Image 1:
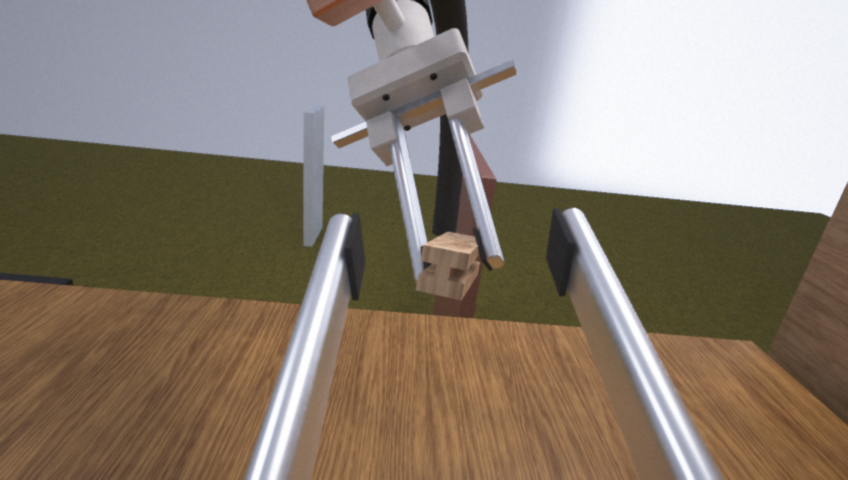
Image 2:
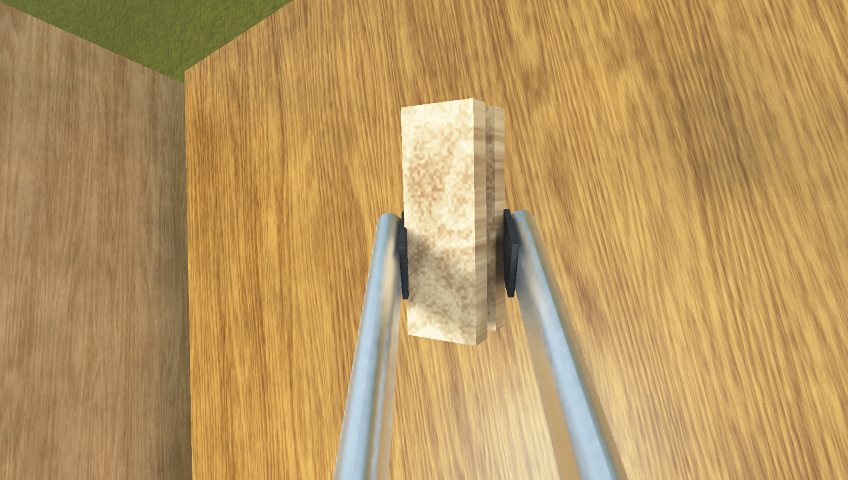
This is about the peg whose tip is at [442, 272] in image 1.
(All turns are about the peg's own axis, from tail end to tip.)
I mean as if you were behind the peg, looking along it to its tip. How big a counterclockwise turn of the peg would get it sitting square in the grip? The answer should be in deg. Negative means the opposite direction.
-29
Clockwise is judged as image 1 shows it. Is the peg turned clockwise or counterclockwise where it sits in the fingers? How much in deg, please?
clockwise, 29°
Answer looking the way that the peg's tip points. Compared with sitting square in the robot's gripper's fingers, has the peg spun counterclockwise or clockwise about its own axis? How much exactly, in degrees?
counterclockwise, 29°
